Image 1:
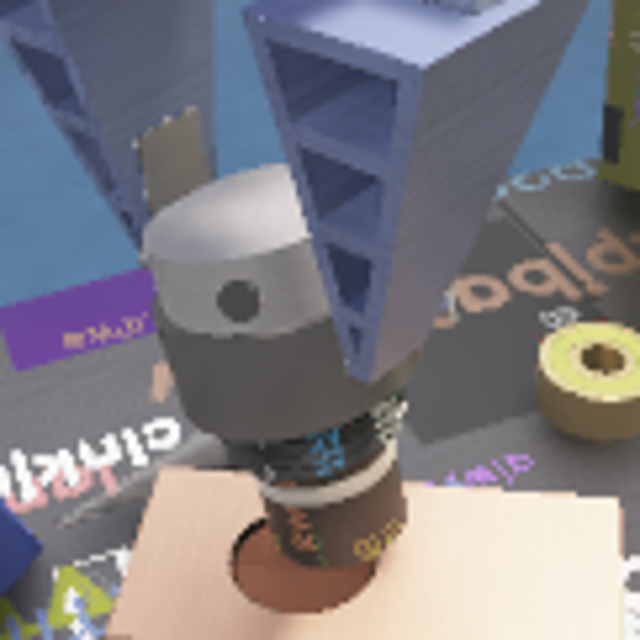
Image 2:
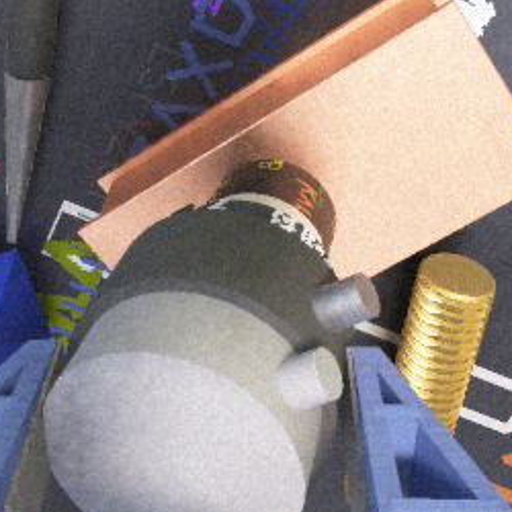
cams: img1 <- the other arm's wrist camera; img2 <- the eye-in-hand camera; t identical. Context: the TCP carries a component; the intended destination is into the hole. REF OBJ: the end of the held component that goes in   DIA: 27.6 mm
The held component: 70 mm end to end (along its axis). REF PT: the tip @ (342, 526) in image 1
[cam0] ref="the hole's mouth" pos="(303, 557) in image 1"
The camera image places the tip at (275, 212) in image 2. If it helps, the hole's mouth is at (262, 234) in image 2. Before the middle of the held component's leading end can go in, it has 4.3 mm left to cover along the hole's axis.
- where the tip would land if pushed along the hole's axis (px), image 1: (342, 541)
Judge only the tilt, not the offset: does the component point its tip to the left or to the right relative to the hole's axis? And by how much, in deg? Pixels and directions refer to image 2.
right, 13 deg
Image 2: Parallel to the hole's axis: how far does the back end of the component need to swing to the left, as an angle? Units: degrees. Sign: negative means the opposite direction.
-13
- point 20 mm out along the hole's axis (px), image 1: (298, 485)
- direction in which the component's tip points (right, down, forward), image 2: [0.23, -0.38, 0.89]
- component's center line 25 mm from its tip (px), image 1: (313, 422)
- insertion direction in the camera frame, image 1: [0.07, 0.72, 0.69]
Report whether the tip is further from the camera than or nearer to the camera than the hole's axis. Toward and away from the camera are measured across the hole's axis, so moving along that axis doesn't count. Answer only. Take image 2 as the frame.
nearer
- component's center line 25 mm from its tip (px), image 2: (246, 279)
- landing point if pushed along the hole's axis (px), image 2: (275, 202)
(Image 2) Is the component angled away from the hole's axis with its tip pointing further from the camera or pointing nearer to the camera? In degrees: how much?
nearer, 1 deg
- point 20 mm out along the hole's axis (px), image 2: (261, 286)
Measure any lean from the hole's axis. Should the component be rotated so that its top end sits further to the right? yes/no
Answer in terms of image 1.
yes
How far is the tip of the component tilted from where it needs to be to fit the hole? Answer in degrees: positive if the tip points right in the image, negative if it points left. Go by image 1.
+10°
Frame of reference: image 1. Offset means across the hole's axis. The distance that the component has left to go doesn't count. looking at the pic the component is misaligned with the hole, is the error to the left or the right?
to the right
